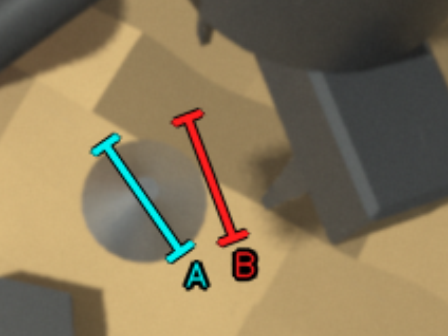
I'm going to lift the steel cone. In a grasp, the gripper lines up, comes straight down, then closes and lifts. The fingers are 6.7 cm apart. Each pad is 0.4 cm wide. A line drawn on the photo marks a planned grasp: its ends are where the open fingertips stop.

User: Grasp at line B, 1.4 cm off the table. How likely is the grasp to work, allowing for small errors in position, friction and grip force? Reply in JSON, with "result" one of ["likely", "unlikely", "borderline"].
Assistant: {"result": "unlikely"}
